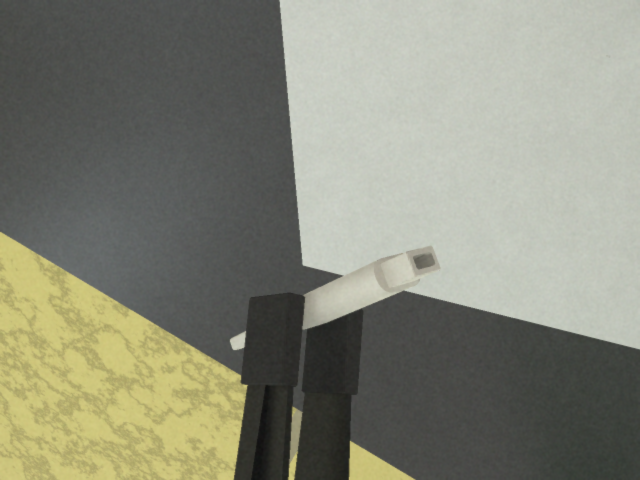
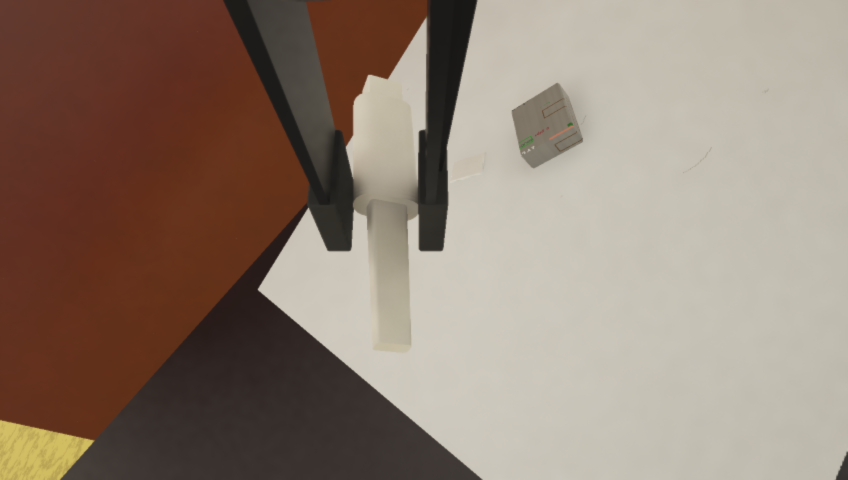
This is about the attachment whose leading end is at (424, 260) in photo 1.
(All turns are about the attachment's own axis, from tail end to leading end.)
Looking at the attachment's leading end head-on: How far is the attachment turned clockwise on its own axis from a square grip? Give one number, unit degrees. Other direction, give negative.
-21
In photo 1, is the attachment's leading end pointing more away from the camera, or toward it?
toward
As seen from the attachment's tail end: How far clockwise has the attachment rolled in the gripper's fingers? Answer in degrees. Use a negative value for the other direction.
21
